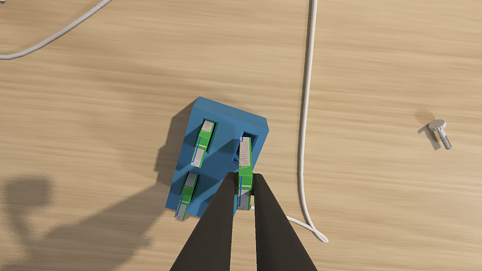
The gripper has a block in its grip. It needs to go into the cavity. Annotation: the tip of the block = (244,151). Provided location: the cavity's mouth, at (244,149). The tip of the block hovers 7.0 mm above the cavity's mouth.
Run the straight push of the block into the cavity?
Not yet. Turn the block 15° clockwise, as seen from its back end. Move the block 2 mm farther from the camera. Then slide it straight in.
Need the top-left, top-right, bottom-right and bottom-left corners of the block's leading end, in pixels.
(241,137), (249,137), (247,164), (239,164)
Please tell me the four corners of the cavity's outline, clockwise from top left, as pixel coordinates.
(243,132), (256,136), (244,165), (233,161)
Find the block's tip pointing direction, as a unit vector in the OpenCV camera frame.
[0.01, -0.38, 0.92]
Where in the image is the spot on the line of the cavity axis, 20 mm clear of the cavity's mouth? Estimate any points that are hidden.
(244,161)
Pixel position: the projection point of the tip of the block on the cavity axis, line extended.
(244,153)
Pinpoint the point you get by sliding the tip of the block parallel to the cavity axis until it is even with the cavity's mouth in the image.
(244,147)
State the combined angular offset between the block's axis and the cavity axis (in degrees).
0°
